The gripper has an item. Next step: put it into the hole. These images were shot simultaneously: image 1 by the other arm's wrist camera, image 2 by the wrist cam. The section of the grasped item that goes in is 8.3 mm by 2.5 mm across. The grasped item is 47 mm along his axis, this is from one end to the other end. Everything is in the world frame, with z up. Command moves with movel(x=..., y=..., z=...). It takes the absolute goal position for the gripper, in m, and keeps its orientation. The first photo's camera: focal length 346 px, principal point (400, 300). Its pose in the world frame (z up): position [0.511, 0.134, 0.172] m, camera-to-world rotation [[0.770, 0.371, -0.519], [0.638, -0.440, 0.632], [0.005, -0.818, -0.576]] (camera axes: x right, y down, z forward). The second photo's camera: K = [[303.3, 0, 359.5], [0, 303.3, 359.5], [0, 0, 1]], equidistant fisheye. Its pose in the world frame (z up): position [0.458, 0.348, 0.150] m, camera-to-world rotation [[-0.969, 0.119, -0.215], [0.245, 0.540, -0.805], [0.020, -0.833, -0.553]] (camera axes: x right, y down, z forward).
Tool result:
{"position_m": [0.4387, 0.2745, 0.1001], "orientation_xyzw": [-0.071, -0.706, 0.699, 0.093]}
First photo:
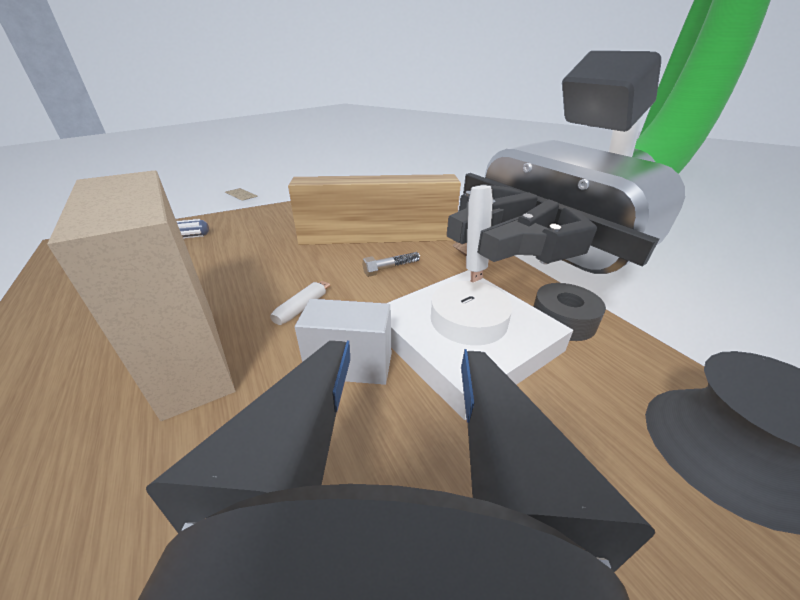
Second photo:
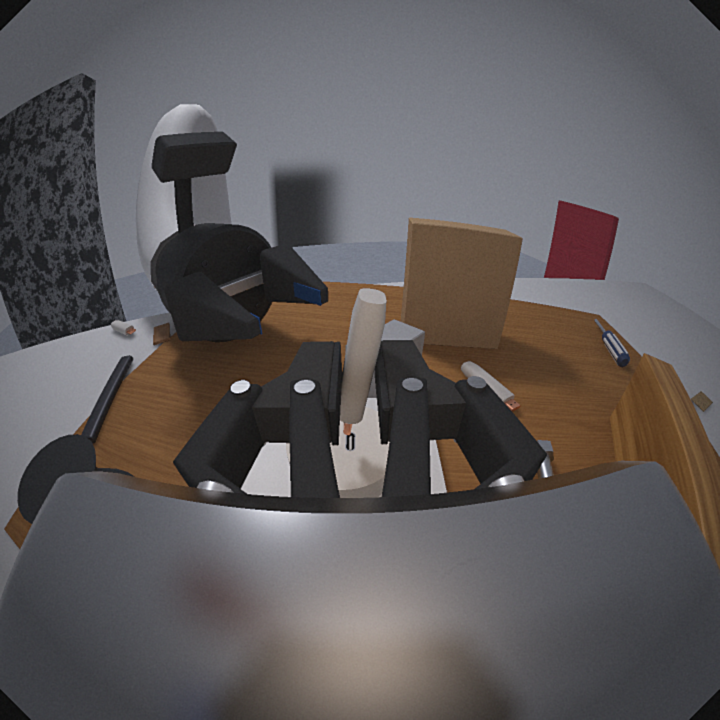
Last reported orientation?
[-0.071, -0.706, 0.699, 0.093]
